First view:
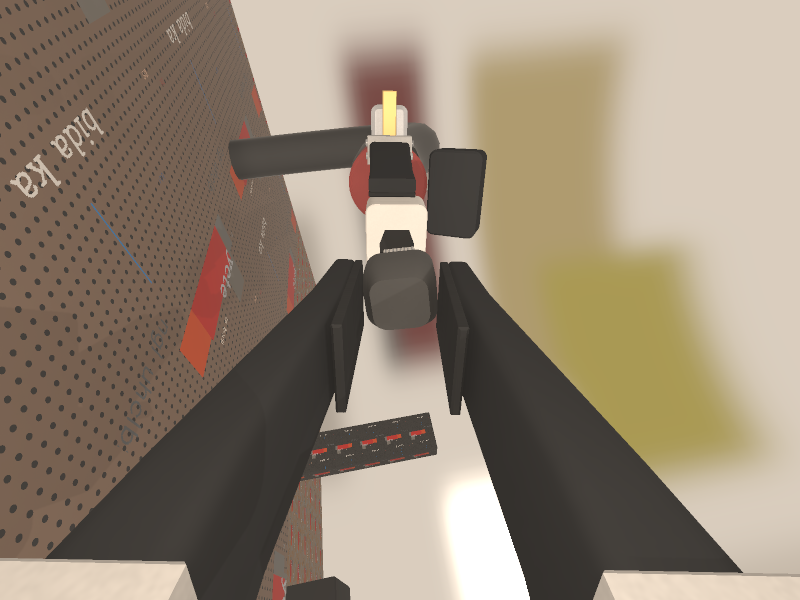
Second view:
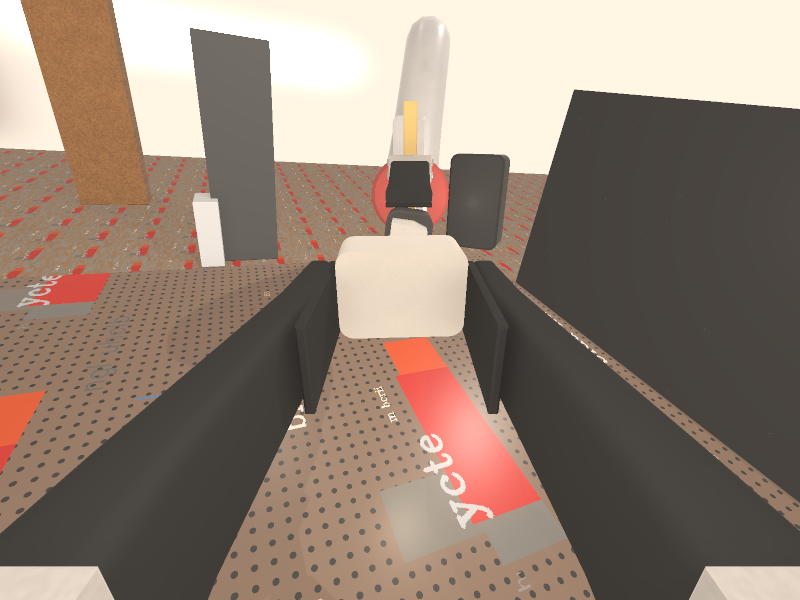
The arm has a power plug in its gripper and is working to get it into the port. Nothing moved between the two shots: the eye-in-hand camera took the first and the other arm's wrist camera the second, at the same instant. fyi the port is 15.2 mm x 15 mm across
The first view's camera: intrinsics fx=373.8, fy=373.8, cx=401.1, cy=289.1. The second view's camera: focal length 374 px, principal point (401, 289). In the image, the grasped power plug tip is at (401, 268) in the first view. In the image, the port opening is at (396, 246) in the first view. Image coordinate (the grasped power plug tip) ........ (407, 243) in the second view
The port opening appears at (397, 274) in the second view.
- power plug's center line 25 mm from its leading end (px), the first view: (400, 297)
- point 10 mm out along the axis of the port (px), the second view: (396, 264)
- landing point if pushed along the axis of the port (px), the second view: (414, 273)
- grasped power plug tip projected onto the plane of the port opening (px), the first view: (397, 235)

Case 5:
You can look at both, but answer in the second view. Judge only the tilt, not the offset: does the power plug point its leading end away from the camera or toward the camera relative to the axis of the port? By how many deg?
toward, 4°

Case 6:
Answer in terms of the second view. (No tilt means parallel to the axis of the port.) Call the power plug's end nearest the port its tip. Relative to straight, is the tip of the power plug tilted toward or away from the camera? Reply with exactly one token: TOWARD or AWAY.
TOWARD

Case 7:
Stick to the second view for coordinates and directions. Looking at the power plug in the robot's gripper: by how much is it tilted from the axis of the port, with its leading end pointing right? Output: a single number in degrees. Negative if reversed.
-4

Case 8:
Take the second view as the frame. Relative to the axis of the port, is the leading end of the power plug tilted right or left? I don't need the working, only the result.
left

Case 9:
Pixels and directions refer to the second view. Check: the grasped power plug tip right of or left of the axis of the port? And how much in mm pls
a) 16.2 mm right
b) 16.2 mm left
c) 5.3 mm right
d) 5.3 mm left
c

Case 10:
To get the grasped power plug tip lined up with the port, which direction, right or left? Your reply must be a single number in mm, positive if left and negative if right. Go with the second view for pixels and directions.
+5.3

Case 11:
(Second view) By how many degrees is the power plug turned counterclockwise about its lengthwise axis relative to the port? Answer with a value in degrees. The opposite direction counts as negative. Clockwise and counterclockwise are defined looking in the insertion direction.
+7

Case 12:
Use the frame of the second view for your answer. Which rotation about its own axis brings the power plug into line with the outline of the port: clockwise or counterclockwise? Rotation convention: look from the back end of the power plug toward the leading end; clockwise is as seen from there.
clockwise
